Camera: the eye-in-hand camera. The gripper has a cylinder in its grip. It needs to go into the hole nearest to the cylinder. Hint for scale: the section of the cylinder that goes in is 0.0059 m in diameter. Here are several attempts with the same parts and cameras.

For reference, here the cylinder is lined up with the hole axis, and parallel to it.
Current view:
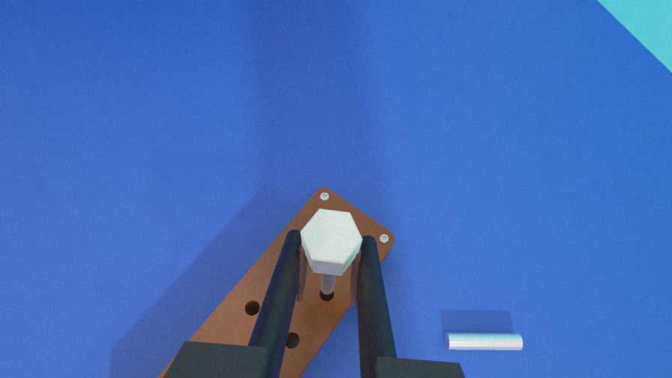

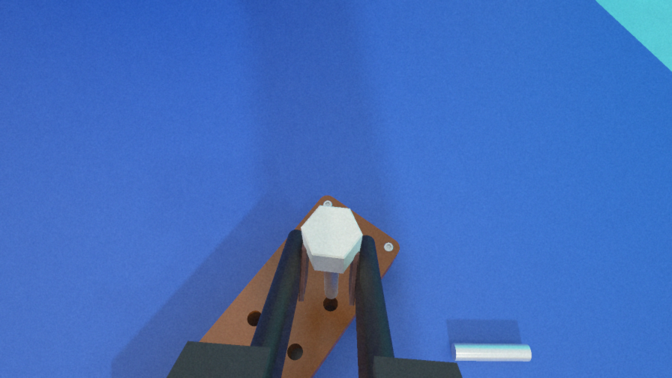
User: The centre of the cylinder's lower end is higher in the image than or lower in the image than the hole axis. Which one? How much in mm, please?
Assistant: higher, 2.8 mm
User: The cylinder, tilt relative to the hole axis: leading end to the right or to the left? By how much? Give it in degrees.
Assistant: right, 1°
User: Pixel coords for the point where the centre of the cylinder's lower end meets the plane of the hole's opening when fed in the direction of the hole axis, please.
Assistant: (330, 297)
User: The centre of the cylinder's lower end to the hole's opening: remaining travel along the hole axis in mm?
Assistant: Hard to tell when looking along the axis: probably 0 to 20 mm. A side view would settle it.

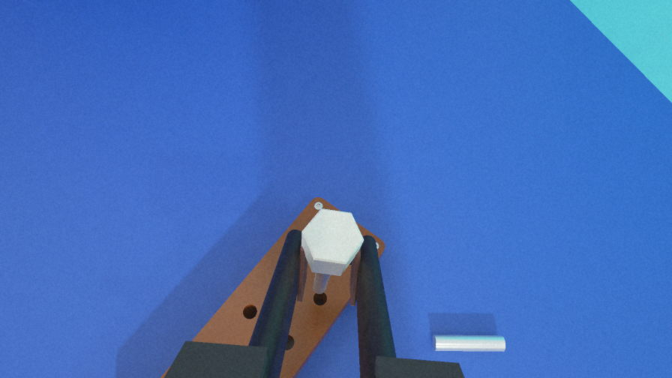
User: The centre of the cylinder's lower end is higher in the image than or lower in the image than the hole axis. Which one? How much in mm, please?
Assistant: 0.0 mm
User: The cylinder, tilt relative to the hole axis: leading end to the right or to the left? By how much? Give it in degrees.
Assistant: left, 3°
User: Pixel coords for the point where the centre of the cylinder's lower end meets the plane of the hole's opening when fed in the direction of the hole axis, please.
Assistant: (319, 298)
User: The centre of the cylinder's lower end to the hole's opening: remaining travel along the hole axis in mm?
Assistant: Hard to tell when looking along the axis: probably 13 to 36 mm. A side view would settle it.

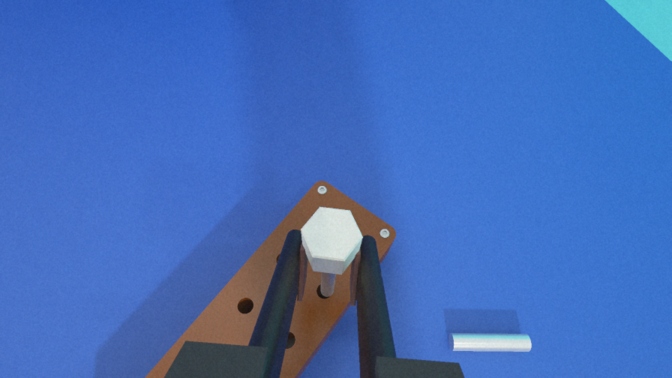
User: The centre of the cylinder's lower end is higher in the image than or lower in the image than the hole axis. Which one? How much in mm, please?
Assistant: lower, 0.2 mm
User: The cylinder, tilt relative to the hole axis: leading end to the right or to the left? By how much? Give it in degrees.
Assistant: 0°
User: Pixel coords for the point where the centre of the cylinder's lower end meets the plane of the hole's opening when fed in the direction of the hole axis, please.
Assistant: (327, 291)
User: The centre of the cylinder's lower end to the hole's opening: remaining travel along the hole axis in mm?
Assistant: Hard to tell when looking along the axis: probably 0 to 10 mm. A side view would settle it.

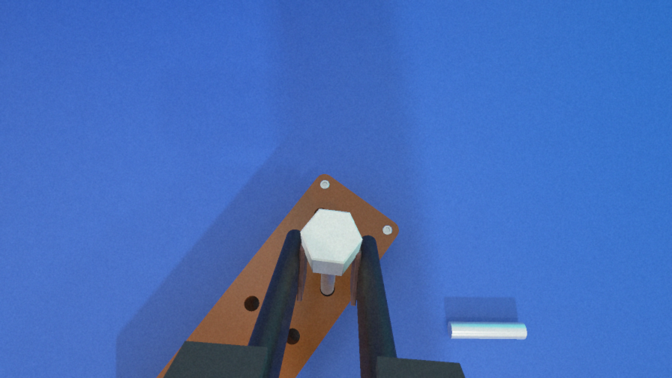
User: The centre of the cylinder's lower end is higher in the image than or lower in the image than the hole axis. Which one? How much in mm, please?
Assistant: 0.0 mm
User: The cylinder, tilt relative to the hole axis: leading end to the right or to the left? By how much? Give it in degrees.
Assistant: left, 1°
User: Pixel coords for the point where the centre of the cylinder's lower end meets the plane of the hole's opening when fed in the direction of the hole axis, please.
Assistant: (327, 288)
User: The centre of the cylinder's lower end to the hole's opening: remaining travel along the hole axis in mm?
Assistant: Hard to tell when looking along the axis: probably 0 to 16 mm. A side view would settle it.

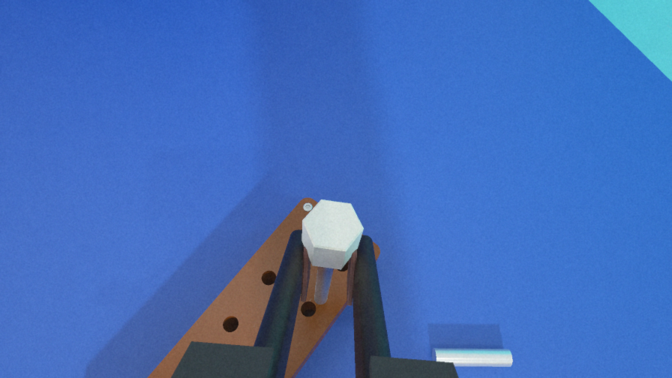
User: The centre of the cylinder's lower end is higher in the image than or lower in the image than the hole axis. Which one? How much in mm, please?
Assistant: higher, 3.3 mm
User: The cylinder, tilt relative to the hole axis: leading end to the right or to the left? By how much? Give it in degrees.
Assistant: left, 3°
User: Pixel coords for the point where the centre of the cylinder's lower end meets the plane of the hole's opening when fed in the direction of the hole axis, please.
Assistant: (320, 302)
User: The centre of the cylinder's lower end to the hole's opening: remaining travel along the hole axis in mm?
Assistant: Hard to tell when looking along the axis: probably 0 to 18 mm. A side view would settle it.

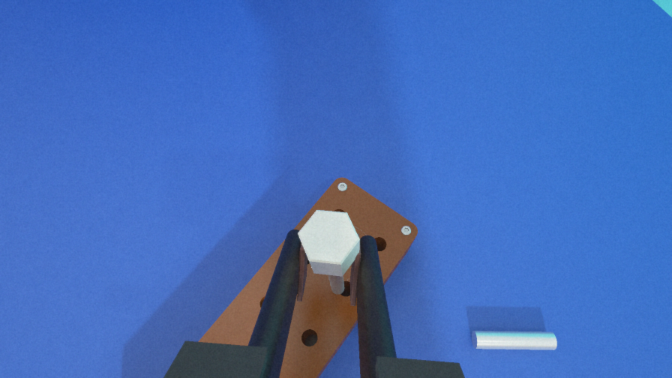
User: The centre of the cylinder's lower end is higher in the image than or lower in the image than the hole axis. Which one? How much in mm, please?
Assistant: higher, 0.2 mm
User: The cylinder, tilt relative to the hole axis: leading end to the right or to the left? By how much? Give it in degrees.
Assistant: right, 2°
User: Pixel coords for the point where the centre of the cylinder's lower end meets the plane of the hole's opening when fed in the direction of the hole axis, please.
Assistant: (337, 288)
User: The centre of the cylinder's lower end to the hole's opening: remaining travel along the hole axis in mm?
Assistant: Hard to tell when looking along the axis: probably 0 to 9 mm. A side view would settle it.

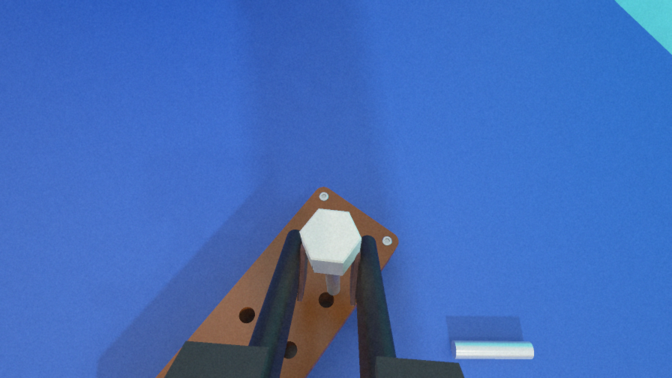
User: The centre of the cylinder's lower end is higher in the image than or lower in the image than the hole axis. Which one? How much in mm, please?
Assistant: higher, 4.5 mm
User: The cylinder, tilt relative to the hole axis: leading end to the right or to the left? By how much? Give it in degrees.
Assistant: right, 2°
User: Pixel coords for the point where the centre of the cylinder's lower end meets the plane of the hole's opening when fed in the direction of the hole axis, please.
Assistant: (333, 290)
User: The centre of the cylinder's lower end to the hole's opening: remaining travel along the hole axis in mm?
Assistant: Hard to tell when looking along the axis: probably 0 to 10 mm. A side view would settle it.
